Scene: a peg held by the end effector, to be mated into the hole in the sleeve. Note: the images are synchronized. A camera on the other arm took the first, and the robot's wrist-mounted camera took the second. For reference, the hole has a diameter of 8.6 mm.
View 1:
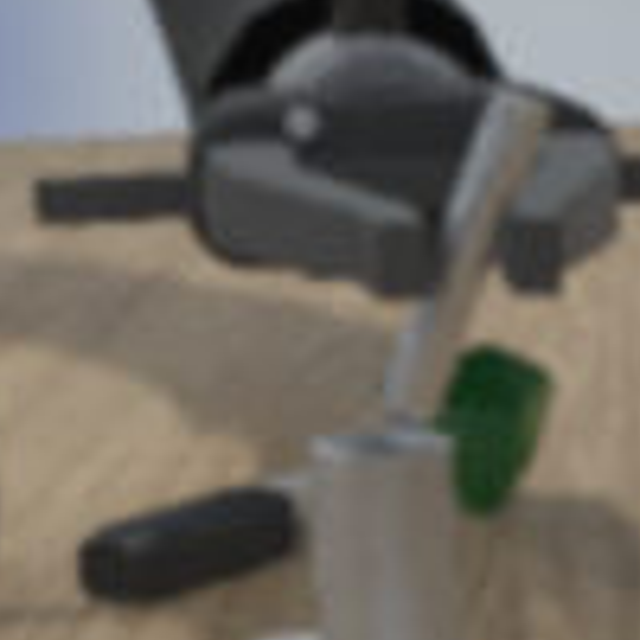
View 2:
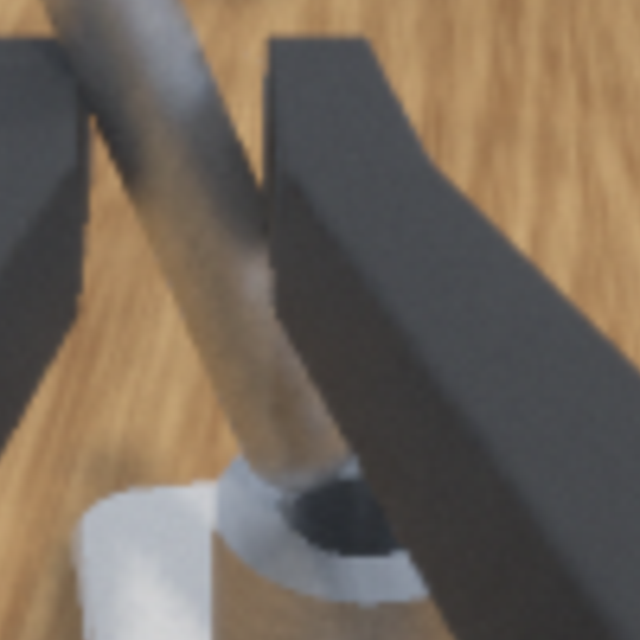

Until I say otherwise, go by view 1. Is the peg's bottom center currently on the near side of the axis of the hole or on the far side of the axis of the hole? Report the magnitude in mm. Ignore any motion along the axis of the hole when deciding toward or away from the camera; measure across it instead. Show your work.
View 1: bottom at [400, 425], hole at [380, 443]
View 2: bottom at [317, 478], hole at [357, 506]
Let g be the gap along the axis, d the offset away from view 1's camera, and s the offset to the right in view 1
s ≈ 2.6 mm
In view 1 it looks 2.3 mm out along the axis: 0.98 g + 0.2 d = 2.3
In view 2 it looks 1.6 mm out along the axis: 0.8 g - 0.6 d - 0.03 s = 1.6
Solving: g = 2.3 mm, d = 0.3 mm
So: Far side, 0.3 mm
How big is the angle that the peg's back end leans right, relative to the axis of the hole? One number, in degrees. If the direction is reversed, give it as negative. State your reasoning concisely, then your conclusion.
Bottom at [400, 425]
30 mm back along its center line: [481, 212]
If it were straight, that would be at [393, 197]
The difference has a component of 86.8 px right
At about 7.81 px/mm, that's 86.8 / 7.81 = 11.1 mm
Its back end leans asin(11.1 / 30) = 22° that way, so its bottom points left
So: 22
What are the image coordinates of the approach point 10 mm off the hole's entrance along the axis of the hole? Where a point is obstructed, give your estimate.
[378, 368]
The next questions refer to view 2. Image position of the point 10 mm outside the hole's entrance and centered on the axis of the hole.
[363, 374]
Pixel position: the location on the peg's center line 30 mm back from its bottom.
[141, 69]
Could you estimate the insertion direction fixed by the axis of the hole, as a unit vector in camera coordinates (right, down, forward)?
[0.00, 0.92, 0.40]
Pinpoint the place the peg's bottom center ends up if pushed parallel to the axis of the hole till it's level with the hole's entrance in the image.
[316, 507]
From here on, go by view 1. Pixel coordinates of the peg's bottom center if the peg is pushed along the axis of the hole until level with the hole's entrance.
[400, 442]
